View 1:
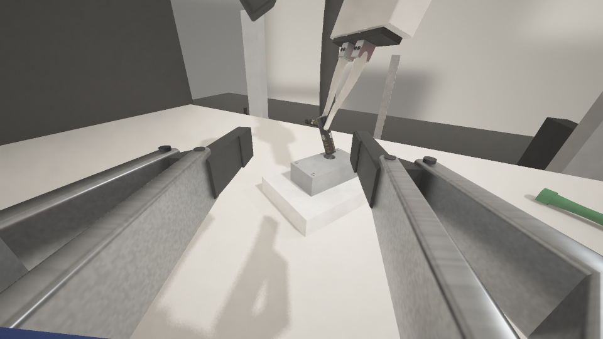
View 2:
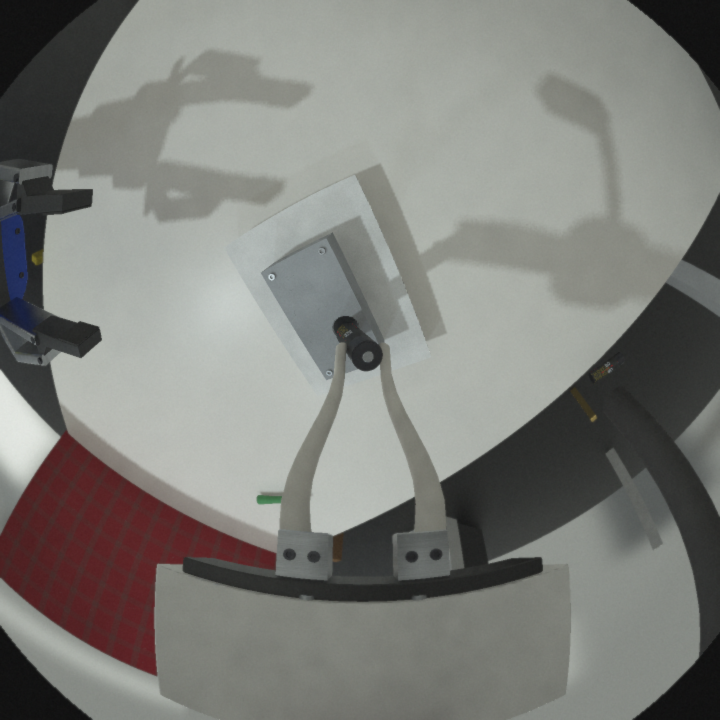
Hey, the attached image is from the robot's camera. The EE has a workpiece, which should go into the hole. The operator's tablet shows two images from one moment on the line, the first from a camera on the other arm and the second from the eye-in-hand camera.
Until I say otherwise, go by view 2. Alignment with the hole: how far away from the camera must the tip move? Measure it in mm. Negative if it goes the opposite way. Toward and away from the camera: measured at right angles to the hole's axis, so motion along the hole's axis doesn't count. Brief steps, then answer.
View 2: tip at (347, 334), hole at (345, 327)
View 1: tip at (330, 152), hole at (329, 156)
Let g be the gap along the axis, d the offset away from view 2's camera, and s the offset to the right in view 2
s ≈ 1.8 mm
In view 2 it looks 3.6 mm out along the axis: 0.45 g + 0.89 d - 0.01 s = 3.6
In view 1 it looks 5.0 mm out along the axis: 0.9 g + 0.08 d + 0.43 s = 5.0
Solving: g = 4.5 mm, d = 1.8 mm
So: -1.8

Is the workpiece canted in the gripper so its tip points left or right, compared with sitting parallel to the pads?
Left

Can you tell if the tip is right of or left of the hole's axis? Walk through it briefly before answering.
Tip at (347, 334), hole at (345, 327)
Gap along the axis ≈ 4.5 mm
Pushed straight in, it lands at (348, 330)
Its miss has a component of 3.0 px right
Scale that way ≈ 1.6 px/mm
Offset = 3.0 / 1.6 = 1.9 mm
So: Right

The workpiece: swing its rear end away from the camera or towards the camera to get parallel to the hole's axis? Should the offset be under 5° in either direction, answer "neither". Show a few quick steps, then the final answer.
Tip at (347, 334)
50 mm back along its center line: (367, 356)
If it were straight, that would be at (339, 385)
The difference has a component of 28.4 px towards the camera
At about 1.81 px/mm, that's 28.4 / 1.81 = 15.7 mm
Its rear end leans asin(15.7 / 50) = 18° that way, so its tip points away from the camera
So: Away

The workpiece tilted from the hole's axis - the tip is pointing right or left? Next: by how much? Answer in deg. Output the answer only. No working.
Left, 12°

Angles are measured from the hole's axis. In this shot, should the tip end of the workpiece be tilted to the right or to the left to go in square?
It should be tilted to the right.
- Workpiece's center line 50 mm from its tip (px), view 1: (321, 117)
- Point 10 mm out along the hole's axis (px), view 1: (330, 149)
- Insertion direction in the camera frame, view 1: [-0.04, 0.86, 0.50]
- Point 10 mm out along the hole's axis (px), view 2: (344, 335)
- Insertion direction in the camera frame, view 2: [0.03, -0.55, 0.83]
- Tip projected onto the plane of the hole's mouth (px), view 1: (330, 155)

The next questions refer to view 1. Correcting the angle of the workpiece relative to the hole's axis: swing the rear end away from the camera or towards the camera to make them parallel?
Towards

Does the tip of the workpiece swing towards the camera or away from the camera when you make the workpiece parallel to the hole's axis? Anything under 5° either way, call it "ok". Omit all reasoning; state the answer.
Away

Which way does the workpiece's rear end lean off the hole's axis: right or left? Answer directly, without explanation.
Left

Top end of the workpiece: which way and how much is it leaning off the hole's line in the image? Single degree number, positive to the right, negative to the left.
-20°
